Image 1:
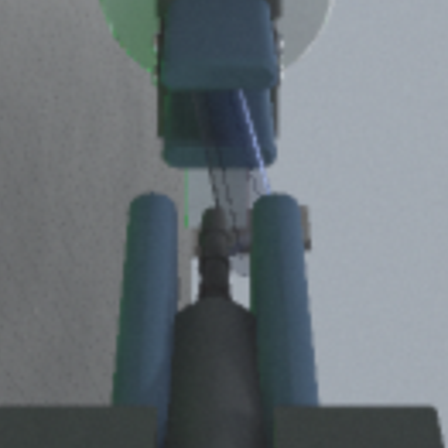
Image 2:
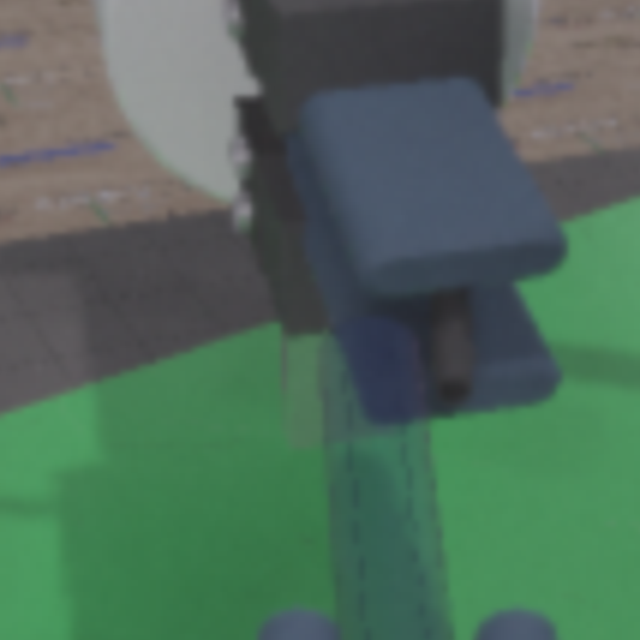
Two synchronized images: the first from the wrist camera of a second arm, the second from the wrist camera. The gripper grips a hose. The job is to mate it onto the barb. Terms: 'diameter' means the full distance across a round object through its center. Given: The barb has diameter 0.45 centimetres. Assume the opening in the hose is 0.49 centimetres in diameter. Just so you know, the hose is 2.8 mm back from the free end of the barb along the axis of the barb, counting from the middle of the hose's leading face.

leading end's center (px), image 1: (257, 254)
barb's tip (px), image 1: (214, 217)
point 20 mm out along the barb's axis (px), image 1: (213, 150)
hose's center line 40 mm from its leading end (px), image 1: (223, 117)
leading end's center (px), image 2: (368, 352)
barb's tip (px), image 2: (453, 391)
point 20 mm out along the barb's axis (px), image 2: (459, 528)
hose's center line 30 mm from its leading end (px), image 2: (392, 603)
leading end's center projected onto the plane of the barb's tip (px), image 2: (369, 335)
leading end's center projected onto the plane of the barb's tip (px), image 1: (258, 265)
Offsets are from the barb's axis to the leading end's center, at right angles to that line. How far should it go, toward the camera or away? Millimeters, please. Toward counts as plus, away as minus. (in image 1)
+8 mm
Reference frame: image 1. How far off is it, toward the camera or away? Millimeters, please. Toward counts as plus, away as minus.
-8 mm
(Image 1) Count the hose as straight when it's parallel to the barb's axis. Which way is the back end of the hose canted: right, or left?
It's canted left.
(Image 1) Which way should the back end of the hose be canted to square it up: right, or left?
It should be canted right.
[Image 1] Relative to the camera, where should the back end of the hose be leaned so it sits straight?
Away from the camera
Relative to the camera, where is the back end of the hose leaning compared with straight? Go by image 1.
Toward the camera
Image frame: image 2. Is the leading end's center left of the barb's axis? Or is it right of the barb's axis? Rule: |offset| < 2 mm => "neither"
left
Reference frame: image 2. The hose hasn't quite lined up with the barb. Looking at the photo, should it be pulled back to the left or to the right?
It should be pulled back to the right.
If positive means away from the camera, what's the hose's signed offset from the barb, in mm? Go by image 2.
-7 mm
